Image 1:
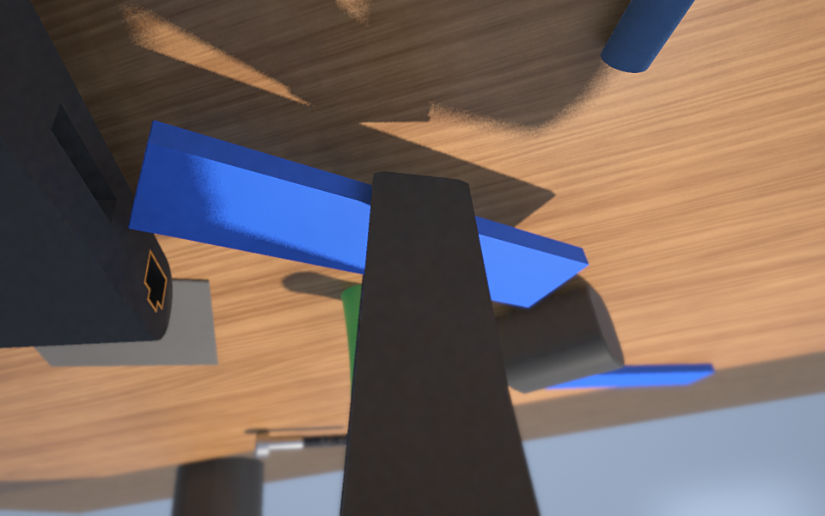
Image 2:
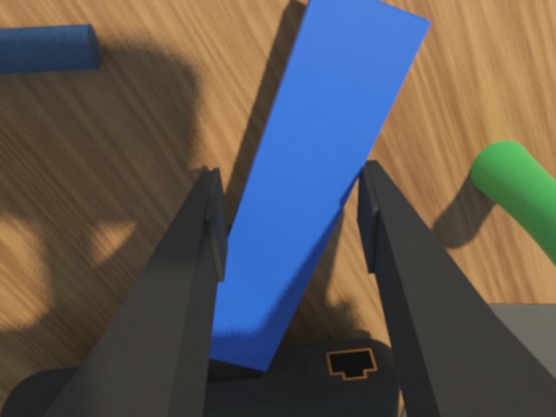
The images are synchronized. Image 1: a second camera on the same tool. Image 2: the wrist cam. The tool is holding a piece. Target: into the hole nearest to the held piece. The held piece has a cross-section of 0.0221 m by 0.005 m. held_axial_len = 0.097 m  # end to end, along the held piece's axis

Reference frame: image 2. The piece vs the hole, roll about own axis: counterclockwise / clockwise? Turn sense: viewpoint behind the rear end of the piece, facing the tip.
Clockwise

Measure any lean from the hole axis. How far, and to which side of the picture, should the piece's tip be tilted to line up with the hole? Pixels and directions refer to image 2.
23° to the right

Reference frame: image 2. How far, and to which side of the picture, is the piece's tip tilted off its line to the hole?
23° to the left
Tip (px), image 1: [139, 177]
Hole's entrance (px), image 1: [88, 169]
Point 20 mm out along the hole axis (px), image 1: [221, 170]
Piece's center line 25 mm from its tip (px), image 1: [286, 213]
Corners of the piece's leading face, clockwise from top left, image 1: [152, 119], [147, 142], [127, 228], [132, 206]
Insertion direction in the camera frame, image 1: [-0.98, 0.02, -0.18]
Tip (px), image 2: [228, 356]
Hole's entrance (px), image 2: [222, 374]
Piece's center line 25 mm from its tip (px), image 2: [255, 289]
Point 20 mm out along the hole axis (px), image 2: [212, 322]
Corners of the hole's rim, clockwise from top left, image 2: [184, 371], [261, 363], [262, 377], [182, 386]
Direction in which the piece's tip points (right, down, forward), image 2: [-0.32, 0.82, 0.47]
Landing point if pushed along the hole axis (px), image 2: [231, 372]
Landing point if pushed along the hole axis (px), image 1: [95, 177]
